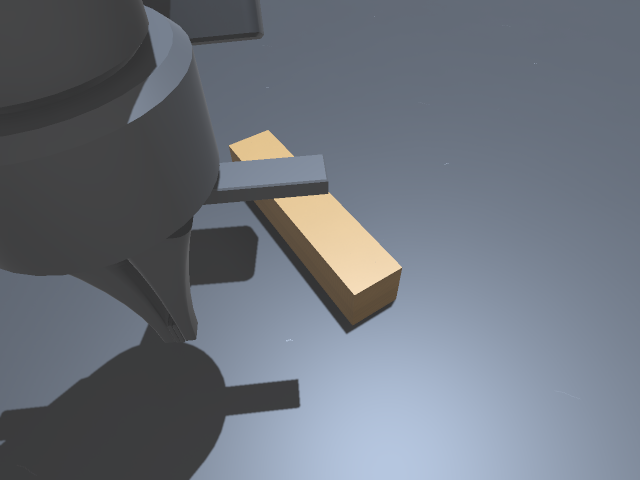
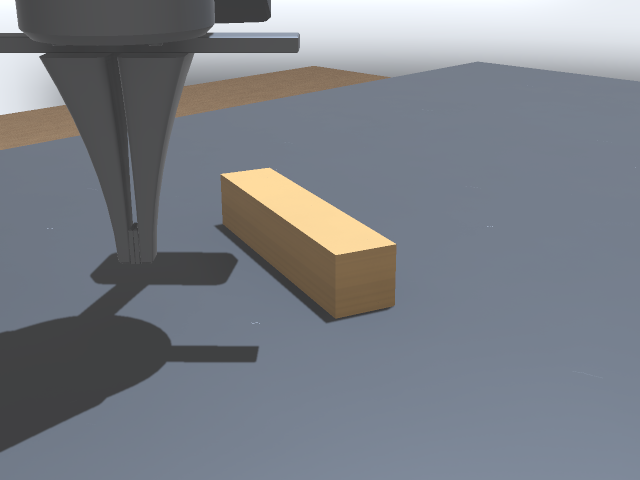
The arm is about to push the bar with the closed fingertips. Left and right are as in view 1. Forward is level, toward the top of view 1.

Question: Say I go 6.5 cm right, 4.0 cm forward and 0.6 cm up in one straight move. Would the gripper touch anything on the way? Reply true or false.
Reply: false
